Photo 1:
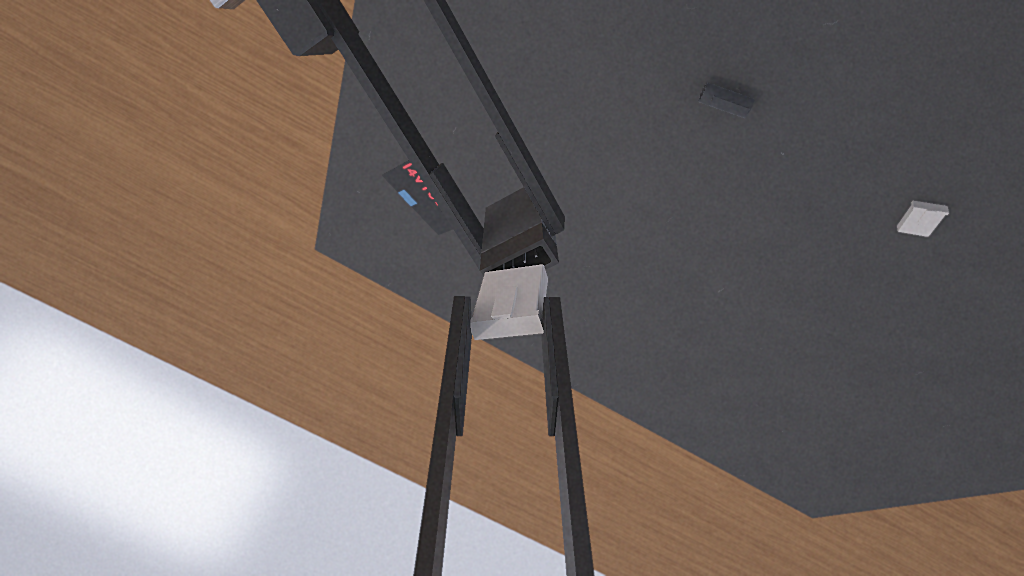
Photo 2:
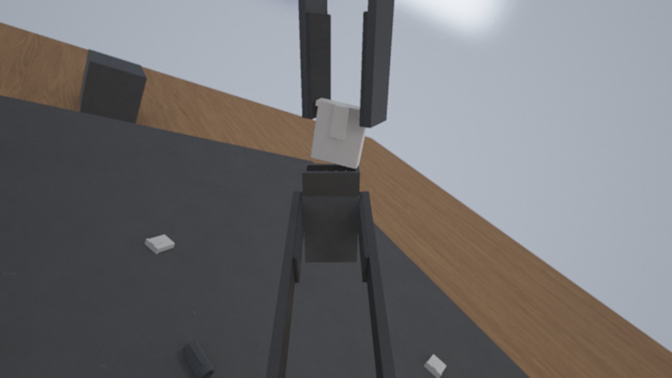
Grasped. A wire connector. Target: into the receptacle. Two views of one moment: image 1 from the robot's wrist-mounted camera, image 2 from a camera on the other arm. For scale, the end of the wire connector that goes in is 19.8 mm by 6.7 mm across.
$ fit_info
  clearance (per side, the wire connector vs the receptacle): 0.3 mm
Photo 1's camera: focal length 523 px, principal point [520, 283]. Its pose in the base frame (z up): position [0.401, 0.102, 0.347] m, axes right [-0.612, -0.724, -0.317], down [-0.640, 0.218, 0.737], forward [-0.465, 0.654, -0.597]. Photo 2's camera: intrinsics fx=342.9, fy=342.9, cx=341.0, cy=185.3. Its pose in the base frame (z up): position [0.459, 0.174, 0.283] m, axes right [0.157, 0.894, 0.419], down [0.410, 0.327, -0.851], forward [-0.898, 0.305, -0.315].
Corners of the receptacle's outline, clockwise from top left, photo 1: [486, 272], [541, 244], [552, 261], [498, 287]
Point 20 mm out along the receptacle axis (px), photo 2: [331, 121]

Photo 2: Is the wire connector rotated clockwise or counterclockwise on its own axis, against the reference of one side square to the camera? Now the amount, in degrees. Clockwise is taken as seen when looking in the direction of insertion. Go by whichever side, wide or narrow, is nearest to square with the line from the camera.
11° clockwise
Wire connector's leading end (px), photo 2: [334, 161]

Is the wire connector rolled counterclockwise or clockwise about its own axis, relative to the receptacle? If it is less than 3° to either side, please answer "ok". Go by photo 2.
Clockwise

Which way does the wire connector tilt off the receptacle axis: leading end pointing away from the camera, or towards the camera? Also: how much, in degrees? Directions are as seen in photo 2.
0°
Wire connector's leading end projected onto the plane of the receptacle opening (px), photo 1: [516, 270]

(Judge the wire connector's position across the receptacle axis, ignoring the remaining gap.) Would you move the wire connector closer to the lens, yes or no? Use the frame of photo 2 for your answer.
Yes

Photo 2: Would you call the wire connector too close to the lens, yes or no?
No
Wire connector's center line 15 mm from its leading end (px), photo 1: [509, 307]
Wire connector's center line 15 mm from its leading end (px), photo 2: [340, 126]
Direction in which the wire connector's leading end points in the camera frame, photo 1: [0.13, -0.64, 0.76]
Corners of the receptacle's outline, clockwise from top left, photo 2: [307, 164], [354, 165], [355, 171], [306, 171]
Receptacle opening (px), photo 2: [331, 168]

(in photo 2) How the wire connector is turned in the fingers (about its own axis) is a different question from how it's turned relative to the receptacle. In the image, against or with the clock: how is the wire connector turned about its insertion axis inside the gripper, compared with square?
against the clock
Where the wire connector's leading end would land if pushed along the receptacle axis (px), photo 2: [334, 167]

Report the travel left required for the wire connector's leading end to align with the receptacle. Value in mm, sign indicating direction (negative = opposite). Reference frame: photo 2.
1.6
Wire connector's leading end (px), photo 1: [516, 275]
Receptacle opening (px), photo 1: [519, 267]

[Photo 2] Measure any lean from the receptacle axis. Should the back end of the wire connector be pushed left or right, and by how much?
Left, 9°
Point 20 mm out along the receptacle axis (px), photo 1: [519, 304]
